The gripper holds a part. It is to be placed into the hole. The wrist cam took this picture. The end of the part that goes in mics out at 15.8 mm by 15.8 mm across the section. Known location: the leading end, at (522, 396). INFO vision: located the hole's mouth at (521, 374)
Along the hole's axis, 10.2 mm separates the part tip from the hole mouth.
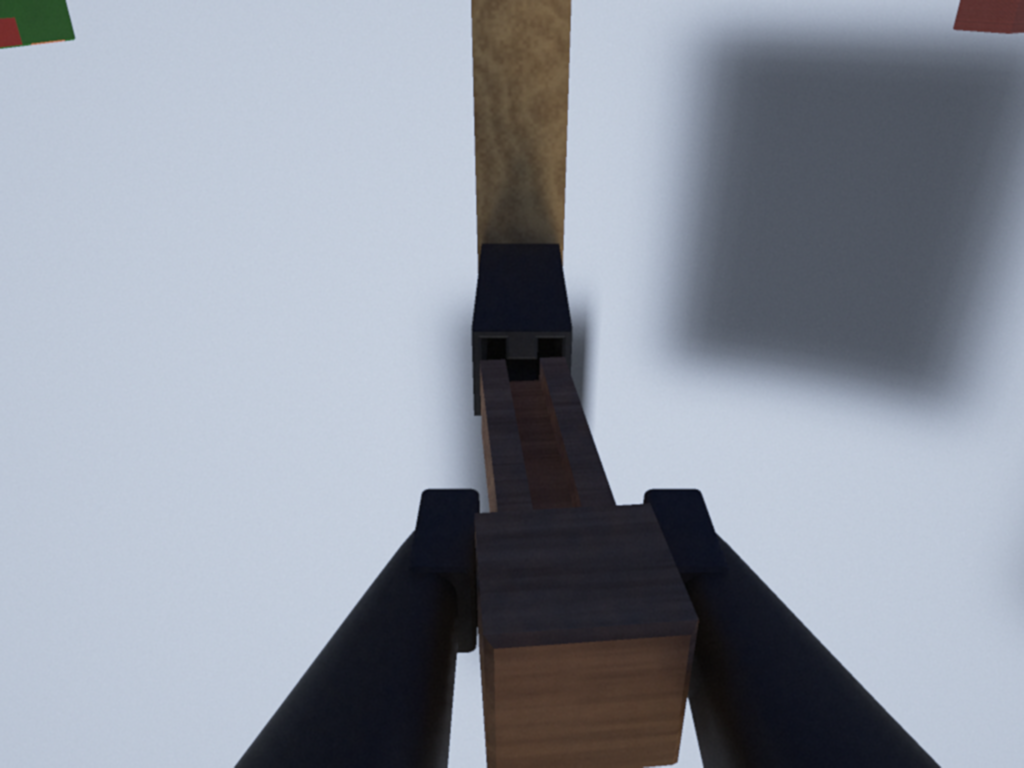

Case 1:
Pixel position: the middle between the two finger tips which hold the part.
(560, 528)
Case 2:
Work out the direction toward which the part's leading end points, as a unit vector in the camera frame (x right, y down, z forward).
[-0.09, -0.46, 0.88]
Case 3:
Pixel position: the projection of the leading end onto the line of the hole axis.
(522, 400)
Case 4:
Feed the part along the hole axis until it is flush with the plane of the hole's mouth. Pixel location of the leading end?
(522, 371)
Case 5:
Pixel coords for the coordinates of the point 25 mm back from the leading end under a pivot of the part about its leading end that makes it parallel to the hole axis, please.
(523, 473)
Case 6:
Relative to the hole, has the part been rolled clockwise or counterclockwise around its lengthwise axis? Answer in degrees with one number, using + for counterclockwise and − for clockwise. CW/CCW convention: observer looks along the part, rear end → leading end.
0
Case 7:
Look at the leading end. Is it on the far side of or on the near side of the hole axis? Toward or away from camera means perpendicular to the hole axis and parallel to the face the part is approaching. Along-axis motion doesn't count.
near side
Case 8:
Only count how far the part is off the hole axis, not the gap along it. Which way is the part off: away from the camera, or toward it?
toward
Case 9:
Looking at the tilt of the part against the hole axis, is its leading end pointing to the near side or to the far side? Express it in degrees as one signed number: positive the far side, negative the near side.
2
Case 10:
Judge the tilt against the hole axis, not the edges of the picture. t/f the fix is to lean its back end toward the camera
false
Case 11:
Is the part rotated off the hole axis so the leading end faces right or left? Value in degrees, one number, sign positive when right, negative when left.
-5
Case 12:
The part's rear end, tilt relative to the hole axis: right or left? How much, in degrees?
5 deg right
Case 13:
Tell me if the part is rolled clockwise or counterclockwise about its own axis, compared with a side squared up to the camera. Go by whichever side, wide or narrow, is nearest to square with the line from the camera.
clockwise
